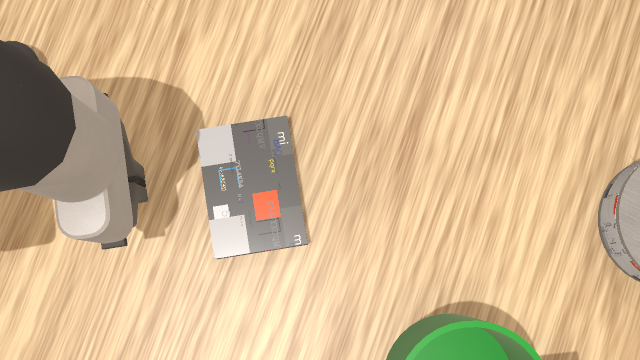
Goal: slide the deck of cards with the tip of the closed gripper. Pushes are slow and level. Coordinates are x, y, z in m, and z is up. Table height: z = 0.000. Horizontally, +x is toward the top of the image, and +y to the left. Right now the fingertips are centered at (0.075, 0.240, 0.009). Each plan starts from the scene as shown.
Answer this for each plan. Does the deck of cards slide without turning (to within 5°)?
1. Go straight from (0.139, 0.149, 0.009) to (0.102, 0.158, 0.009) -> Yes
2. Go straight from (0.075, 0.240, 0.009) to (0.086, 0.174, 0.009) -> No
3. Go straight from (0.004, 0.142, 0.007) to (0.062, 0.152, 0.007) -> No
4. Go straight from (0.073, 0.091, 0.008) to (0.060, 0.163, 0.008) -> No
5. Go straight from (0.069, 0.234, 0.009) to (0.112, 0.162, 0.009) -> No
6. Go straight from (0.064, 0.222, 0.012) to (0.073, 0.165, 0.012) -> Yes
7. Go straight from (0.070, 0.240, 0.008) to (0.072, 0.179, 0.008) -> Yes
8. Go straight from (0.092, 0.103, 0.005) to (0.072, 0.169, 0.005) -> Yes
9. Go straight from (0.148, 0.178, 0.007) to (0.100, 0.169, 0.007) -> Yes
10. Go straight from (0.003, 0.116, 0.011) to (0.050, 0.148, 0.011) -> Yes
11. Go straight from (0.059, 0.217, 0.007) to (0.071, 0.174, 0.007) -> Yes
